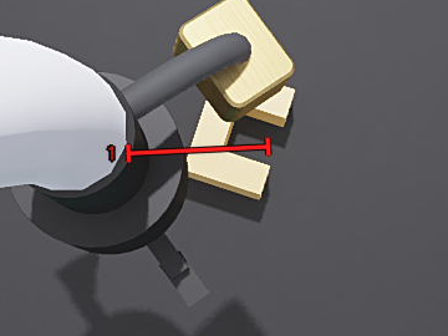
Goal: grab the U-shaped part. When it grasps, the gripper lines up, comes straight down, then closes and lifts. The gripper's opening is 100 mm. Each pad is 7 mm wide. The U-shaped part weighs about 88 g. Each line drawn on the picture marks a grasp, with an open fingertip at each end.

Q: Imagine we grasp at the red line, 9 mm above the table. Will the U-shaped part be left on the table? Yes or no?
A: No
